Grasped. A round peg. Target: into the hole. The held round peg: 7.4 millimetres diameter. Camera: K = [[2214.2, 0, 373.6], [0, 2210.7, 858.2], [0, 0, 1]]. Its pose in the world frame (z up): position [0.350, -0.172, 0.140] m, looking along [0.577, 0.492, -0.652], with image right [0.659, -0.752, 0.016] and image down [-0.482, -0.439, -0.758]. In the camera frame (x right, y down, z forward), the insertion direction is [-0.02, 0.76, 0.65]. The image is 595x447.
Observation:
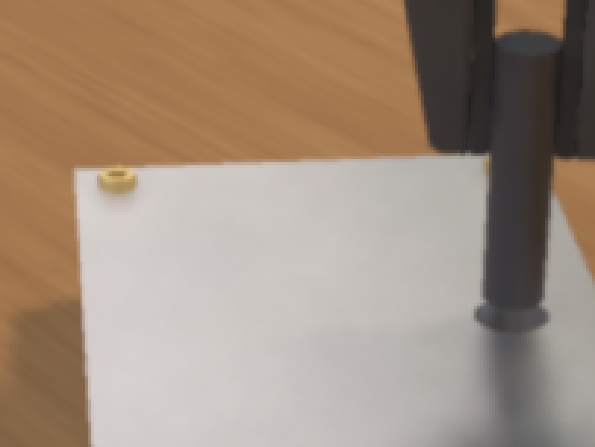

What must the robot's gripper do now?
It's lined up and straight, so guide it straight in.

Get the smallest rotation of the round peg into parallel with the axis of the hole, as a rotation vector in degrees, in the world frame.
[0, 0, 0]

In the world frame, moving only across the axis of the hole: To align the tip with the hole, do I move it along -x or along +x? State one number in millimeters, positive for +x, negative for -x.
0

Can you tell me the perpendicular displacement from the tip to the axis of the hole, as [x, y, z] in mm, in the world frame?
[0.2, 0.1, 0.0]

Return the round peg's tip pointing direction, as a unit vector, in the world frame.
[0.00, 0.00, -1.00]

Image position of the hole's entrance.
(511, 315)

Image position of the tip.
(512, 295)

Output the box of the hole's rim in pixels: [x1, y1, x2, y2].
[473, 298, 549, 333]

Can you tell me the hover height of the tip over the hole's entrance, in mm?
3

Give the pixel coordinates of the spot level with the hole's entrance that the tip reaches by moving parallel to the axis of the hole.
(511, 316)
